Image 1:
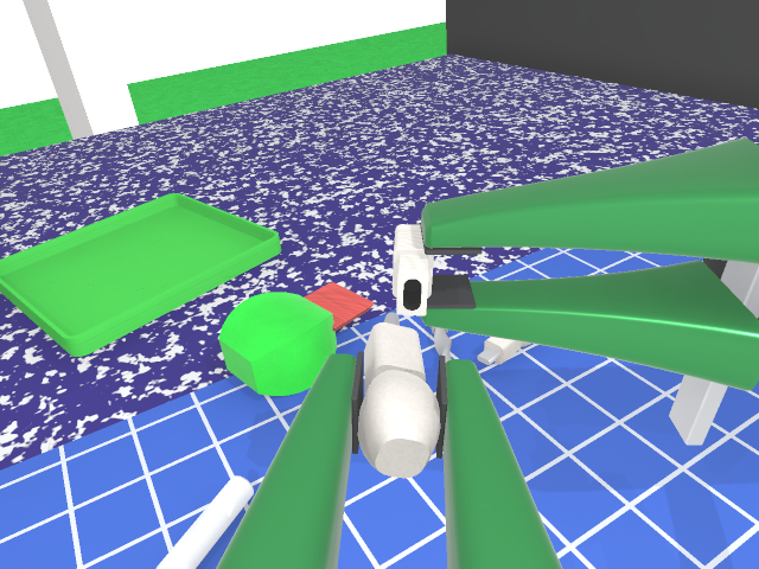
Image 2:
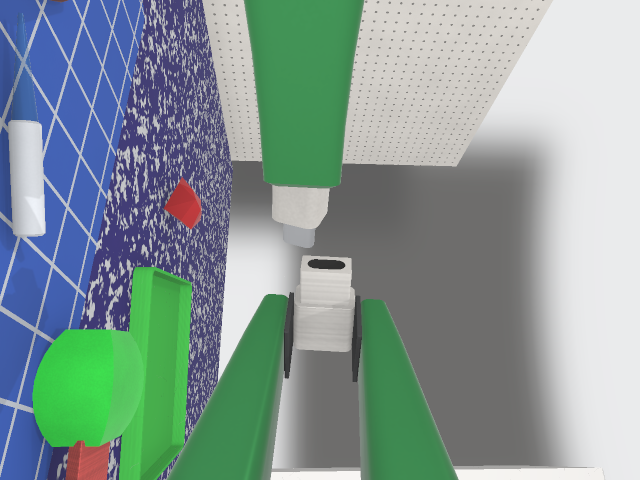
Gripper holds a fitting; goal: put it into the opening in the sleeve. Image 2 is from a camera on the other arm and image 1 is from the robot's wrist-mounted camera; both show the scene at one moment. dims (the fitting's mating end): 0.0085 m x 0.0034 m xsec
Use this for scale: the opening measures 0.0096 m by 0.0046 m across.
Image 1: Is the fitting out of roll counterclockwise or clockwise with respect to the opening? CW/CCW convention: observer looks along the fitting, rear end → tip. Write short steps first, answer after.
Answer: Across its tip, its midline runs from [383, 323] to [395, 326]
Matched to the opening, that would run from [382, 325] to [395, 324]
So it's rolled about 16° clockwise
=> clockwise
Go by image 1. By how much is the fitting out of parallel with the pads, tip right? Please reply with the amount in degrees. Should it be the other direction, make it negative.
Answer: -6
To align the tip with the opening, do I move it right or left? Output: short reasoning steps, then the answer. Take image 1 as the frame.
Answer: Tip at [389, 325], opening at [412, 295]
Gap along the axis ≈ 2.9 mm
Pushed straight in, it lands at [389, 318]
Its miss has a component of 21.5 px left
Scale that way ≈ 3.89 px/mm
Offset = 21.5 / 3.89 = 5.5 mm
=> right
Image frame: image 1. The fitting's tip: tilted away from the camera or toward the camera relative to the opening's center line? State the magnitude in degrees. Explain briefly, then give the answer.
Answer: If it were straight, the fitting would be seen about 37° from end-on
It's seen about 34° from end-on
Its rear end leans 37 - 34 = 3° toward the camera, so its tip points away from the camera
=> away, 3°
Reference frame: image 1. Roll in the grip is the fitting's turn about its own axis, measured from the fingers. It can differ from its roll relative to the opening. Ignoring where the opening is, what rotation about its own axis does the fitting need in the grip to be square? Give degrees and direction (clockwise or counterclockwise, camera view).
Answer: 16° counterclockwise
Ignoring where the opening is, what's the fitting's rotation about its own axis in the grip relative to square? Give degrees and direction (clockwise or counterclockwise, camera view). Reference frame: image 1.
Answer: 16° clockwise
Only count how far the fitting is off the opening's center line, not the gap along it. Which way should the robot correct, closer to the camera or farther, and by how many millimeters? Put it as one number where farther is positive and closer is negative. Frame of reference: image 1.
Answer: -7.7 mm
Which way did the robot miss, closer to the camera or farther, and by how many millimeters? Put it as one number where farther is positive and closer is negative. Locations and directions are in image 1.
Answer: +7.7 mm
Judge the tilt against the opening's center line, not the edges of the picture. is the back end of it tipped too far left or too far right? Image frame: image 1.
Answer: right
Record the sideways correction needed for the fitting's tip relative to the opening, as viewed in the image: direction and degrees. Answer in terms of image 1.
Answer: Right, 6°
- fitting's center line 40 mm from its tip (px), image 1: [400, 439]
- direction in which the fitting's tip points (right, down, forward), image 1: [-0.04, -0.50, 0.86]
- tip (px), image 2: [298, 242]
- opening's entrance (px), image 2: [326, 264]
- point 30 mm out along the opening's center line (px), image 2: [332, 150]
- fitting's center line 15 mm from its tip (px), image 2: [301, 191]
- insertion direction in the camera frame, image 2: [-0.04, 0.87, 0.48]
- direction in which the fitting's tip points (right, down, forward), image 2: [-0.07, 0.82, 0.57]
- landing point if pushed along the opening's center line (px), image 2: [298, 251]
